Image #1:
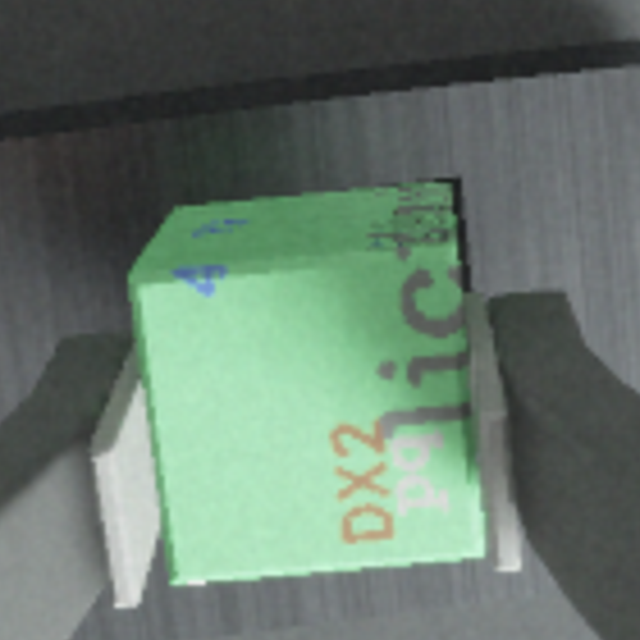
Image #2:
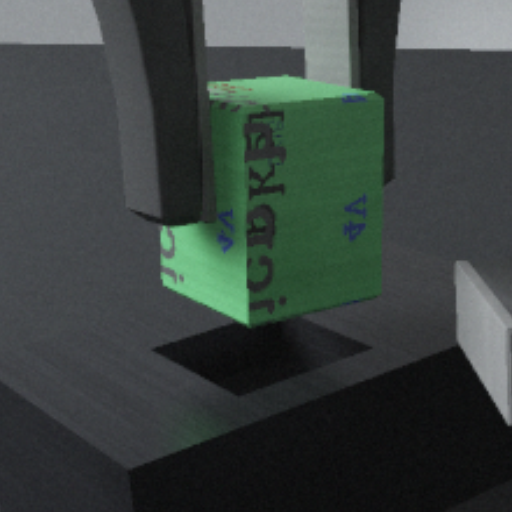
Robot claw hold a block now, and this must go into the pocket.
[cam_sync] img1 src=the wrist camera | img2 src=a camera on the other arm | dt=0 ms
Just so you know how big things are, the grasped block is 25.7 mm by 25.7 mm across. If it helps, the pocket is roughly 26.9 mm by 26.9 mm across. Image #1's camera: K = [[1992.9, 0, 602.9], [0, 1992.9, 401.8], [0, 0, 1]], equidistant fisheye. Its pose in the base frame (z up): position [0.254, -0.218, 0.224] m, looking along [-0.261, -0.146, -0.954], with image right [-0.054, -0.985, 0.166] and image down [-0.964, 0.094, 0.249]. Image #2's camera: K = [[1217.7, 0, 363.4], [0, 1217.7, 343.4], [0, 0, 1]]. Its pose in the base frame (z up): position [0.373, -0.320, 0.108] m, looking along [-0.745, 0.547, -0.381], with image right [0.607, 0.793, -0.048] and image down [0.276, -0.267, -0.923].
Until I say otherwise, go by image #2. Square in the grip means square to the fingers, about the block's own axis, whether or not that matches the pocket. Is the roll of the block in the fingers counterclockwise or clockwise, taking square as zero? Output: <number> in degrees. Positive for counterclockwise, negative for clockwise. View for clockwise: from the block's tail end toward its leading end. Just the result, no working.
0.1
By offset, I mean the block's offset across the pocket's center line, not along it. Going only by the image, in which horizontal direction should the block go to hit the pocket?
Leftward
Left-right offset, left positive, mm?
-2.4 mm
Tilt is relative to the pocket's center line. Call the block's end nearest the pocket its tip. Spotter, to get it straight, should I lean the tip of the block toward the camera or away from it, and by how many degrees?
Away from the camera, 2.3°
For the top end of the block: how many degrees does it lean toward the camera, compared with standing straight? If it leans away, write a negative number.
-2.3°
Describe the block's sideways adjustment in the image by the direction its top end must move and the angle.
Left, 3.6°
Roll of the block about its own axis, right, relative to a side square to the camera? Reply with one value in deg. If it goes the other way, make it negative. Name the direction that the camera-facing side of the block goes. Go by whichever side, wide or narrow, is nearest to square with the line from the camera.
34.0
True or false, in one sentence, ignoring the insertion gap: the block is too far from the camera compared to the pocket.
False, it is not too far from the camera.
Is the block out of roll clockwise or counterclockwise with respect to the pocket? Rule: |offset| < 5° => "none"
none
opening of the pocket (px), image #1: [340, 325]
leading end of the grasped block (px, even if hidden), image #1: [326, 327]
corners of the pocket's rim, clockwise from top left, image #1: [188, 209], [460, 176], [487, 438], [224, 472]
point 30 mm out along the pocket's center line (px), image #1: [353, 400]
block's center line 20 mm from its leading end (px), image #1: [316, 379]
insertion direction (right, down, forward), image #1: [-0.17, -0.25, 0.95]
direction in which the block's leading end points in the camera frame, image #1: [-0.09, -0.26, 0.96]
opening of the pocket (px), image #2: [260, 348]
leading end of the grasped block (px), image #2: [270, 294]
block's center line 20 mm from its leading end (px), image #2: [268, 173]
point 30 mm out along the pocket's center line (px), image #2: [245, 173]
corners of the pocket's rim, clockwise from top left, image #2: [149, 349], [279, 307], [373, 347], [238, 396]
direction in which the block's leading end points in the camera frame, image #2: [-0.01, 0.94, 0.34]
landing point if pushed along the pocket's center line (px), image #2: [275, 349]
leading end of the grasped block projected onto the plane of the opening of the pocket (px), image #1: [323, 305]
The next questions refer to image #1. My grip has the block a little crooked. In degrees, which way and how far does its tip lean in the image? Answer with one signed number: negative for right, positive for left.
-4.3°
